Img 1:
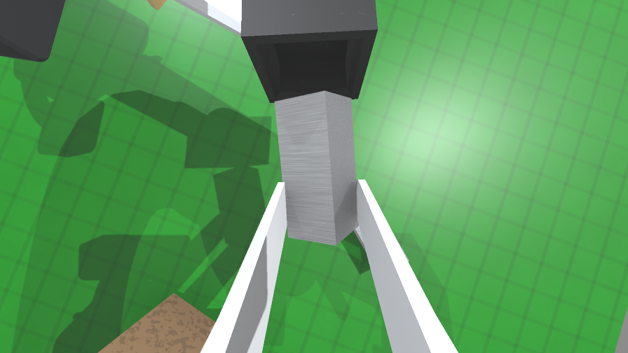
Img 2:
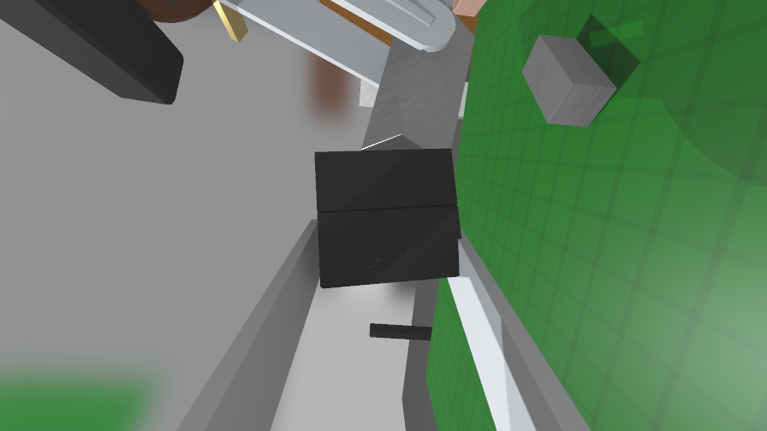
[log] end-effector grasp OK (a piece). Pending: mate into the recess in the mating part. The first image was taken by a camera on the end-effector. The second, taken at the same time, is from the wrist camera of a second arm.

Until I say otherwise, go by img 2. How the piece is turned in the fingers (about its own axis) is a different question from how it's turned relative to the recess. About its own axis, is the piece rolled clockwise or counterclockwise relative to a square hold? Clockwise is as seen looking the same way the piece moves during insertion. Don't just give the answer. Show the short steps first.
Across its leading end, its midline runs from (379, 142) to (424, 170)
Square in the fingers, that would run from (373, 148) to (433, 165)
So it's rolled about 31° counterclockwise
So: counterclockwise
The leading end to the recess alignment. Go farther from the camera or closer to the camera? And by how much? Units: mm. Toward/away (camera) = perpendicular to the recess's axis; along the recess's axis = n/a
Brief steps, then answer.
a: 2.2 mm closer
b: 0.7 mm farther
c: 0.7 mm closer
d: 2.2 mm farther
Img 2: leading end at (403, 157), recess at (377, 170)
Img 1: leading end at (314, 99), recess at (311, 74)
Let g be the gap along the axis, d the offset away from img 2's camera, and s the offset to the right in img 2
s ≈ 9.8 mm
In img 2 it looks 4.2 mm out along the axis: 0.96 g - 0.29 d + 0.01 s = 4.2
In img 1 it looks 0.7 mm across the axis (right is positive): 0.99 d - 0.15 s = 0.7
Solving: g = 4.9 mm, d = 2.2 mm
So: a
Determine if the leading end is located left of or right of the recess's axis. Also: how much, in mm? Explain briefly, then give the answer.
Leading end at (403, 157), recess at (377, 170)
Gap along the axis ≈ 4.9 mm
Pushed straight in, it lands at (404, 170)
Its miss has a component of 26.9 px right
Scale that way ≈ 2.75 px/mm
Offset = 26.9 / 2.75 = 9.8 mm
So: 9.8 mm right
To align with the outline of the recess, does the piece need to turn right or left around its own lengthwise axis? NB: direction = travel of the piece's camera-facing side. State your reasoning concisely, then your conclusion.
Across its leading end, its midline runs from (379, 142) to (424, 170)
Matched to the recess, that would run from (373, 148) to (433, 165)
So it's rolled about 31° right
So: left
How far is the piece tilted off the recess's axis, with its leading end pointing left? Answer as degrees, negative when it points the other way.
18
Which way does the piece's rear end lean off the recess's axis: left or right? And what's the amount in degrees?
18 degrees right
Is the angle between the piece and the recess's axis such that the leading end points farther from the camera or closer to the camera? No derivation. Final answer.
closer
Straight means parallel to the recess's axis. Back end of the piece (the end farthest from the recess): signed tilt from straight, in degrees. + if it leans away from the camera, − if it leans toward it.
6°
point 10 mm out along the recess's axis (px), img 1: (312, 98)
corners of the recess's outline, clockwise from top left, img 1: (263, 48), (356, 43), (347, 93), (279, 96)
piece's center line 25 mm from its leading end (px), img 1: (319, 159)
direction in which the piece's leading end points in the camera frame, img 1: [-0.08, -0.99, -0.13]
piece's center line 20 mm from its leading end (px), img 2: (415, 110)
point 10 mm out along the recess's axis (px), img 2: (375, 144)
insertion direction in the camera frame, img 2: [0.08, 0.99, -0.14]
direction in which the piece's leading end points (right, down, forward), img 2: [-0.24, 0.95, -0.22]
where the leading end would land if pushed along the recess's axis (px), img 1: (313, 88)
